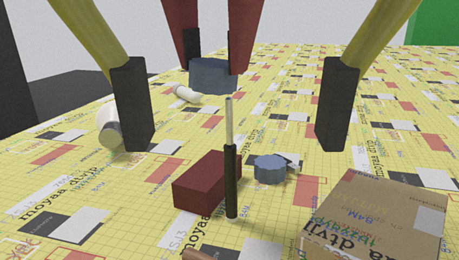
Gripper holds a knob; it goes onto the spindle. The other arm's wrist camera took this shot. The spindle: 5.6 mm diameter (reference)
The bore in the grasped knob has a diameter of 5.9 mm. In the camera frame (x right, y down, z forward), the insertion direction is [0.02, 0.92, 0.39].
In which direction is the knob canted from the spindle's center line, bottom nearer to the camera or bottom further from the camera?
Further
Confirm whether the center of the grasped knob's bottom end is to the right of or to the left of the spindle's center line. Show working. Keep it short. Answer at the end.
Bottom at [212, 87], spindle at [228, 97]
Gap along the axis ≈ 6.7 mm
Pushed straight on, it lands at [213, 97]
Its miss has a component of 15.8 px to the left
Scale that way ≈ 1.43 px/mm
Offset = 15.8 / 1.43 = 11.0 mm
Answer: Left
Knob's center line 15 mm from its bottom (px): [214, 66]
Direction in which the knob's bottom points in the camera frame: [-0.10, 0.90, 0.42]
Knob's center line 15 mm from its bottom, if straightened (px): [211, 66]
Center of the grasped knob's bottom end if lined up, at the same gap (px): [228, 87]
